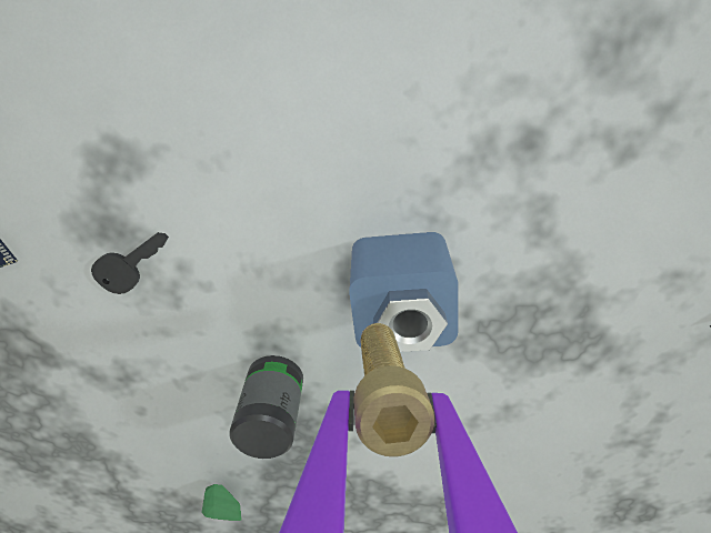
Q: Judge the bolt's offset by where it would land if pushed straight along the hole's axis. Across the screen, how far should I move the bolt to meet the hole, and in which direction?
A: 15 mm to the right

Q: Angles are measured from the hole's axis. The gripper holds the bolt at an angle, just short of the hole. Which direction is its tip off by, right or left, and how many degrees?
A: Left, 5 degrees

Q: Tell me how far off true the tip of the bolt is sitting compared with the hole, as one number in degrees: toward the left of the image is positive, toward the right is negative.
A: 5°

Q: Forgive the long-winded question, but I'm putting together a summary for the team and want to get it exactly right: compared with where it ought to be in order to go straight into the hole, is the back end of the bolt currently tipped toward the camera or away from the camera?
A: Toward

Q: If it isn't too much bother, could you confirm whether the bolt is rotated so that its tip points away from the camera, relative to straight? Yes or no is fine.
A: Yes

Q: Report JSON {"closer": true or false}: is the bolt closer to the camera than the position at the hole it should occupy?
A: {"closer": true}
